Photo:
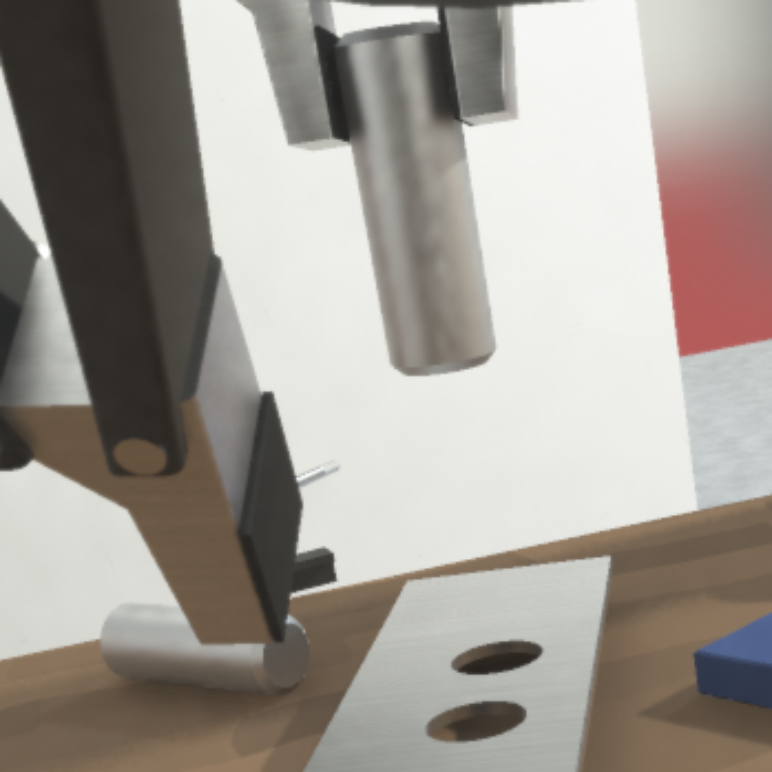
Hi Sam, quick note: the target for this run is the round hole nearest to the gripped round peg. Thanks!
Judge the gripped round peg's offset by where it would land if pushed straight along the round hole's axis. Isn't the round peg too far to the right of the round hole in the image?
Yes
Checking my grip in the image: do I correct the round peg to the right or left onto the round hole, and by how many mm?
Left, 6 mm
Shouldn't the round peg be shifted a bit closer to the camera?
Yes
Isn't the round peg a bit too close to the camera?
No
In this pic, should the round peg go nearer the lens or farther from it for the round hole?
Nearer
